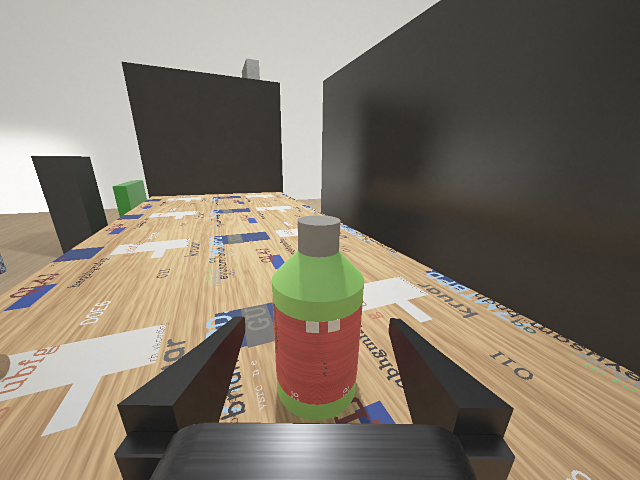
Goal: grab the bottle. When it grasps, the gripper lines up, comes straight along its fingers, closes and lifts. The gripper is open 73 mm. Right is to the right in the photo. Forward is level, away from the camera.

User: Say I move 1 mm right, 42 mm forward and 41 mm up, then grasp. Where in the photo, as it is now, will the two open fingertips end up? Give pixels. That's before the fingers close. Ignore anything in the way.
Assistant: (260, 223) and (378, 224)

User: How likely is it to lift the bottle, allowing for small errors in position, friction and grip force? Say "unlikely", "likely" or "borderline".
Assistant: unlikely
